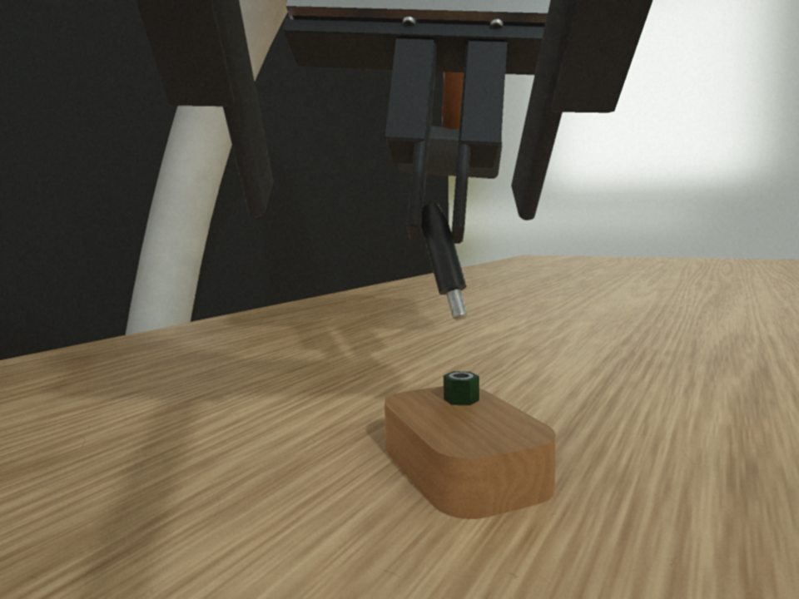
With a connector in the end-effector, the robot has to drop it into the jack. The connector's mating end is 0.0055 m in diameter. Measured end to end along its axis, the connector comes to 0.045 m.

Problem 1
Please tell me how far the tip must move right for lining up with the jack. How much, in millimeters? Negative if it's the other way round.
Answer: 0.0
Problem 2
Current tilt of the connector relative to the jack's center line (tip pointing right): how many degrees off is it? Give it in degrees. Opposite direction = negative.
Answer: +15
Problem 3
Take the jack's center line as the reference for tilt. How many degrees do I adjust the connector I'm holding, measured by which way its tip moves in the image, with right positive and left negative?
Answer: -15°
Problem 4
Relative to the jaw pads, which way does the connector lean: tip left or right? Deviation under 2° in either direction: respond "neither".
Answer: Right
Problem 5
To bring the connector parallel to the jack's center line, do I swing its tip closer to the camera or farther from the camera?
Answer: Farther
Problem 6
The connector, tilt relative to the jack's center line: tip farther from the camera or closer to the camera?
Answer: Closer
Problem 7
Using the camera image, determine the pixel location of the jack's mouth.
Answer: (461, 375)
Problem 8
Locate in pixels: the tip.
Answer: (460, 318)
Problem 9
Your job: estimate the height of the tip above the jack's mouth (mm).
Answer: 21.3 mm
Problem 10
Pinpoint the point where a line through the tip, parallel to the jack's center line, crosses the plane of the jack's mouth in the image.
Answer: (461, 375)
